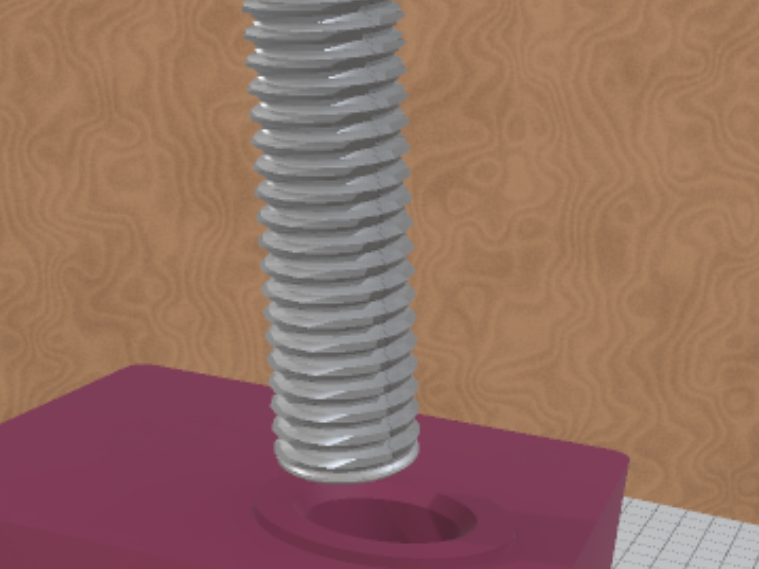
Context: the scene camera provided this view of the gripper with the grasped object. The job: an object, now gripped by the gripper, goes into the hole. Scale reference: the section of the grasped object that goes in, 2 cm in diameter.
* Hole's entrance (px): (385, 510)
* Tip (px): (347, 455)
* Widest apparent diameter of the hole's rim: 156 px
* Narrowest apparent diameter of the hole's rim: 50 px
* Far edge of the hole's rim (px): (386, 486)
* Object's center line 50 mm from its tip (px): (326, 81)
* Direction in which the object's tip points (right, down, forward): [0.05, 0.91, 0.41]
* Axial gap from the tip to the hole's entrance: 7.2 mm
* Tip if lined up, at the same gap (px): (391, 459)
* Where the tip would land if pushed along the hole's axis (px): (342, 505)

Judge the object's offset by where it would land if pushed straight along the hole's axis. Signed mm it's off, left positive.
5.9 mm

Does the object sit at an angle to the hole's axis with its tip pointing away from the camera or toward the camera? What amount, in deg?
Away, 7.9 degrees

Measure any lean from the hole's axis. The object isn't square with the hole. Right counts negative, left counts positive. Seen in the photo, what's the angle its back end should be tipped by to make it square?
-8.7°
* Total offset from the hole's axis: 5.9 mm
